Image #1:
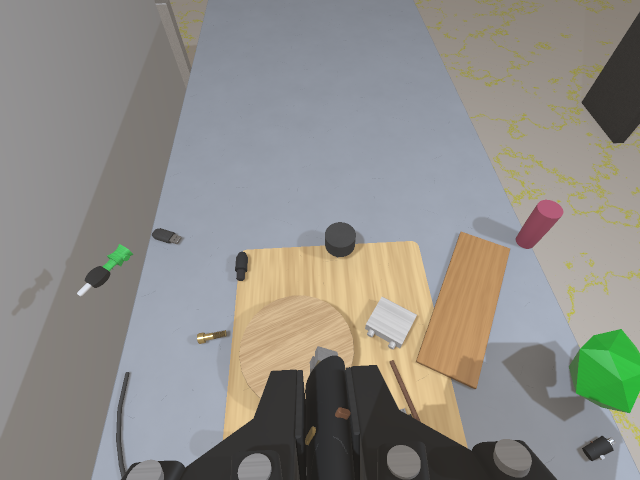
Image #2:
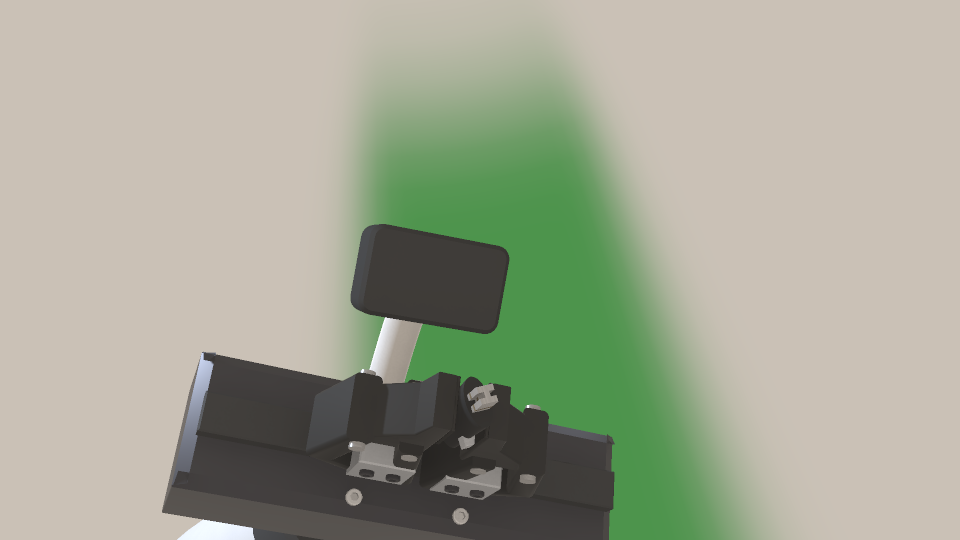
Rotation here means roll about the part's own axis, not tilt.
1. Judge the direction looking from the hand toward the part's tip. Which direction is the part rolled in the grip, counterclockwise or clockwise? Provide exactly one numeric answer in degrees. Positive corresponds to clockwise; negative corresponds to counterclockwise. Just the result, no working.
+25
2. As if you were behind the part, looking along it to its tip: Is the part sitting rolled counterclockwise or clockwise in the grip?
clockwise
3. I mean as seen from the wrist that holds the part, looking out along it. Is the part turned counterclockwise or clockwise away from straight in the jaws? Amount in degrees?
clockwise, 25 deg
